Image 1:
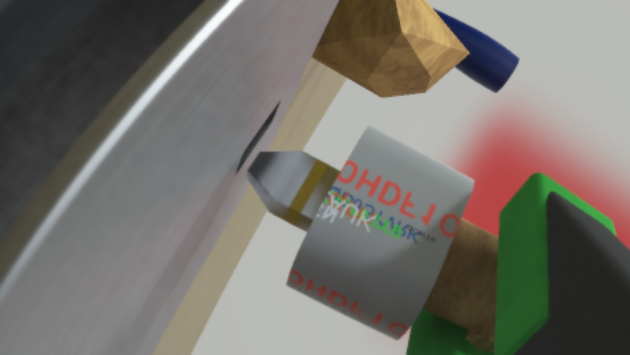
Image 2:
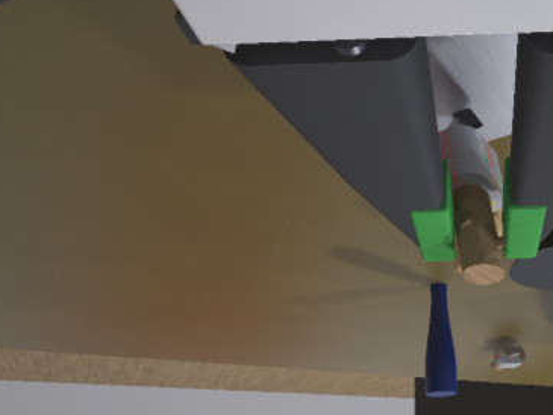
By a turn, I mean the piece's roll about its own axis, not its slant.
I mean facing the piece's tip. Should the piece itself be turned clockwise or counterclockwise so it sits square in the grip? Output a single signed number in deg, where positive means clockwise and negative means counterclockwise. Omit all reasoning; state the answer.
-27
